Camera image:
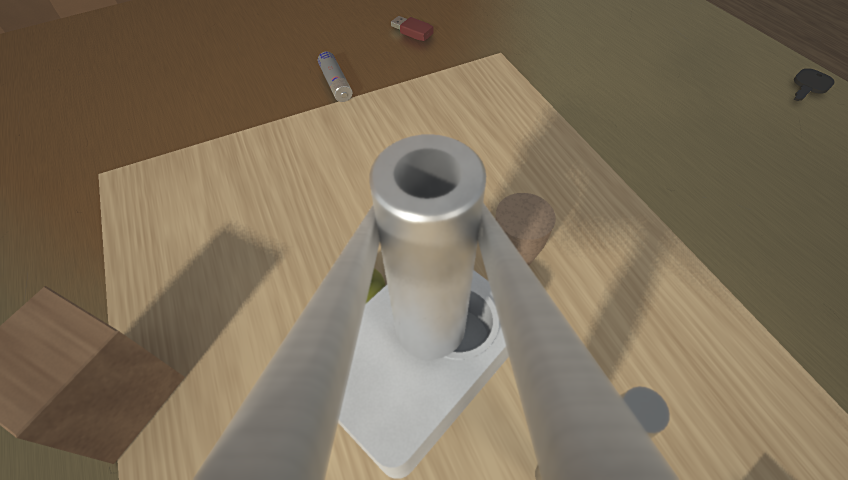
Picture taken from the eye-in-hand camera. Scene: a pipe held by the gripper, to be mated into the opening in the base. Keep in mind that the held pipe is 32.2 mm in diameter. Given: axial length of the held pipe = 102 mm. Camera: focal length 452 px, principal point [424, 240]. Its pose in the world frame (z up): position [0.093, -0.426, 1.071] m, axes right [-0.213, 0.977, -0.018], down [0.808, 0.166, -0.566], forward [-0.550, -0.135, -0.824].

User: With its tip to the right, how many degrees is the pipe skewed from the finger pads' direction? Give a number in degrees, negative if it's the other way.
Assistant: 0
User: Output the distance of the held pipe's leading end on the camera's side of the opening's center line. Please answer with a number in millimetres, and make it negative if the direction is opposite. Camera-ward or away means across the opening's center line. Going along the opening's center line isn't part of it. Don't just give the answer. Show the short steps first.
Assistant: Tip at [430, 325], opening at [457, 318]
Gap along the axis ≈ 2.2 mm
Pushed straight in, it lands at [430, 327]
Its miss has a component of 10.3 px nearer to the camera
Scale that way ≈ 1.99 px/mm
Offset = 10.3 / 1.99 = 5.2 mm
Answer: +5.2
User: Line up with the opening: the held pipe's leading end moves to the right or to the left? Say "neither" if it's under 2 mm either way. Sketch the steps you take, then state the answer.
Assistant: Tip at [430, 325], opening at [457, 318]
Gap along the axis ≈ 2.2 mm
Pushed straight in, it lands at [430, 327]
Its miss has a component of 27.3 px to the left
Scale that way ≈ 2.15 px/mm
Offset = 27.3 / 2.15 = 12.7 mm
Answer: right
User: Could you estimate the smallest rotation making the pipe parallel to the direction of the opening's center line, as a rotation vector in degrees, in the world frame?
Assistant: [0, 0, 0]
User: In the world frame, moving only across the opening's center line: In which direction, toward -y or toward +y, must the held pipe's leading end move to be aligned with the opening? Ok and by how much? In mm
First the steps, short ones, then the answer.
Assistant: Move to the right ≈ 12.7 mm, along [-0.15, 0.99, 0.00]
Move further from the camera ≈ 5.2 mm, along [-0.99, -0.15, 0.00]
y: 12.7 × 0.99 + 5.2 × -0.15 = 11.8 mm
Answer: +y, 11.8 mm
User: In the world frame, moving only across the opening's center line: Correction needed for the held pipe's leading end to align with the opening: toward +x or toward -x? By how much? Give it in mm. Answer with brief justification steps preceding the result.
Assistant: Move to the right ≈ 12.7 mm, along [-0.15, 0.99, 0.00]
Move further from the camera ≈ 5.2 mm, along [-0.99, -0.15, 0.00]
x: 12.7 × -0.15 + 5.2 × -0.99 = -7.1 mm
Answer: -x, 7.1 mm
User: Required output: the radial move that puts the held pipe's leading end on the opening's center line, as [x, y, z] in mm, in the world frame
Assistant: [-7.0, 11.8, 0.0]
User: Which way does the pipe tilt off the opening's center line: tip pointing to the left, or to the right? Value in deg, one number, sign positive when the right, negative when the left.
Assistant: 0
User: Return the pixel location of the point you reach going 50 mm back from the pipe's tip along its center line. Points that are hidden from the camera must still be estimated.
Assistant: [429, 270]
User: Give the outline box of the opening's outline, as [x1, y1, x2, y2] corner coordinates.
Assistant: [423, 288, 492, 352]
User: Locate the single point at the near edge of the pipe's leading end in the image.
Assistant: [428, 359]
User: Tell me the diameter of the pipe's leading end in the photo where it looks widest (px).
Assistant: 70 px
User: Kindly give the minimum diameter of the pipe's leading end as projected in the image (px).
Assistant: 65 px
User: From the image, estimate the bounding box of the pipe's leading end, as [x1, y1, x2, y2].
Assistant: [395, 294, 465, 359]
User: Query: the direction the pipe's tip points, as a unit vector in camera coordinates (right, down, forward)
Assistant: [0.02, 0.57, 0.82]
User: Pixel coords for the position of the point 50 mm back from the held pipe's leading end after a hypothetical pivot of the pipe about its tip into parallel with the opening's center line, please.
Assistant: [429, 270]
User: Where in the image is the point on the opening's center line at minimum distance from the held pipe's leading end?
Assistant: [458, 316]
